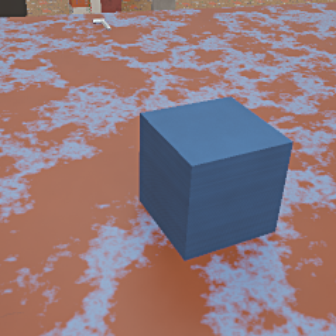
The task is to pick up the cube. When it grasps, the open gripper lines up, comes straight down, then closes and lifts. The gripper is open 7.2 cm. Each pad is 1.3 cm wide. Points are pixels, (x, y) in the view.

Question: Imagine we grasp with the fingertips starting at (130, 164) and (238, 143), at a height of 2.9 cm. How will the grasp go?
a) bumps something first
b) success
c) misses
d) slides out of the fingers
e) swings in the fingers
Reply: b
